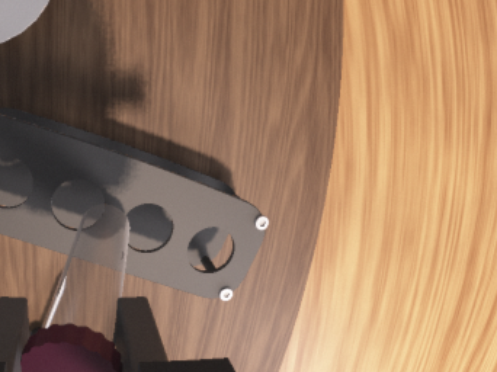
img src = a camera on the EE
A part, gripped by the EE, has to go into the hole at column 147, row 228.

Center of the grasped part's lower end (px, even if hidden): (105, 226)
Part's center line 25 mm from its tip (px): (97, 258)
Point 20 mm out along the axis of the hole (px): (155, 247)
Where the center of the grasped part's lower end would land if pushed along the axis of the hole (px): (104, 221)

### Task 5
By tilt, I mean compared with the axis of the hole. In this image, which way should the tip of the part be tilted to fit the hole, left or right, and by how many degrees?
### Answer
Left, 10 degrees

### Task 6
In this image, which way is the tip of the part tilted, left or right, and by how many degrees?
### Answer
Right, 10 degrees

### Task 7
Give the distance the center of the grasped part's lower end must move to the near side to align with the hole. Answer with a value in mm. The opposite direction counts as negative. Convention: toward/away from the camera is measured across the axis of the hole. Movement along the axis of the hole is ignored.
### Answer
-8

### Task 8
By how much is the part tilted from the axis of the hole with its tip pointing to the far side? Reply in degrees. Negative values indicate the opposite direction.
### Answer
-4

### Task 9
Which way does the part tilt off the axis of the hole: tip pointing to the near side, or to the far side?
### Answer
Near side
